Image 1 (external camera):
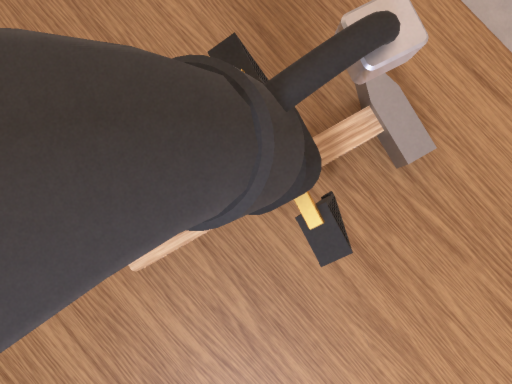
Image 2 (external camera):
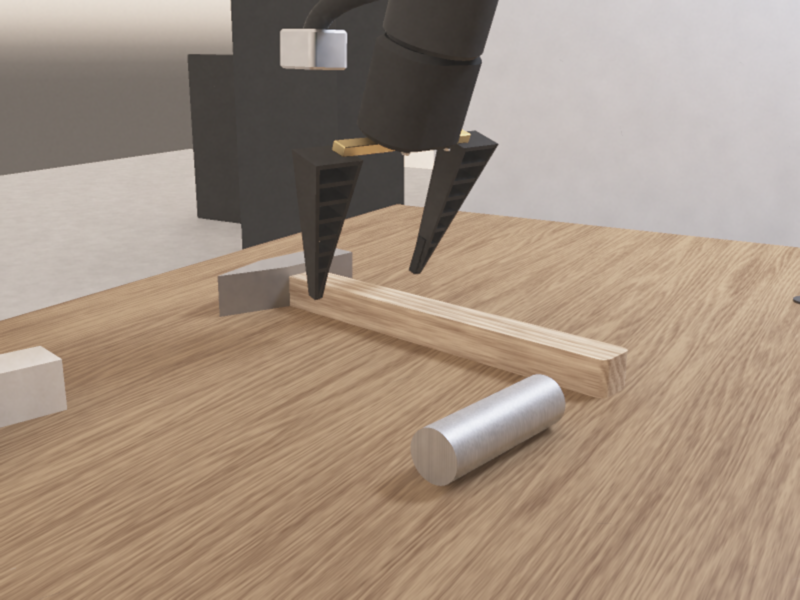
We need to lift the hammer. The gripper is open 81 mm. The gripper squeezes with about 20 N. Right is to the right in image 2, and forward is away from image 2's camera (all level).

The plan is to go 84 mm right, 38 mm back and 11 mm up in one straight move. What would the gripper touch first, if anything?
Nothing
